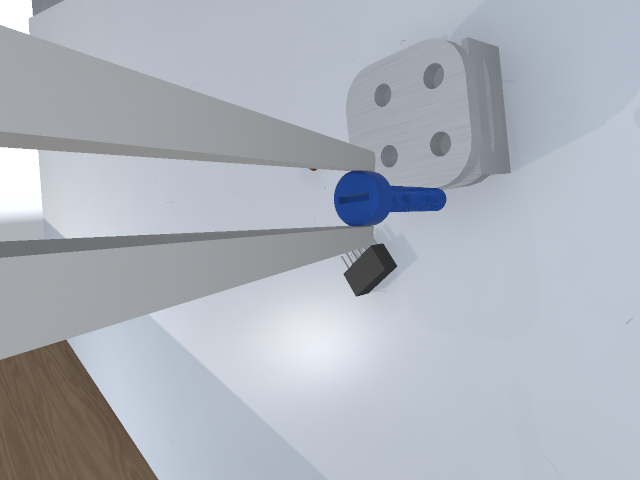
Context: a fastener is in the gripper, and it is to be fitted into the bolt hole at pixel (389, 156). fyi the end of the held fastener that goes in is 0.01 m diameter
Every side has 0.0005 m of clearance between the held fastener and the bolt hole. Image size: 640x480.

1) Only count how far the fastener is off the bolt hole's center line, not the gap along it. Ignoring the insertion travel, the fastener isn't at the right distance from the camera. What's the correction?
Move it farther from the camera.

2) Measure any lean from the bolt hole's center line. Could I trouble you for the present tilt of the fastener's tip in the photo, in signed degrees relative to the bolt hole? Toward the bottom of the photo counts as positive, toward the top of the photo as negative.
+3°

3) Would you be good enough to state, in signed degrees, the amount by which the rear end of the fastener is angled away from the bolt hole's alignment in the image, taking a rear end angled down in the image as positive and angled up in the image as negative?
-3°

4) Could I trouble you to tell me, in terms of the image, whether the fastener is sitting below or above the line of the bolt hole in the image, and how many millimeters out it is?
Below, 20 mm

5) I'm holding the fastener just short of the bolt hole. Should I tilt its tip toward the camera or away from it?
Toward the camera.
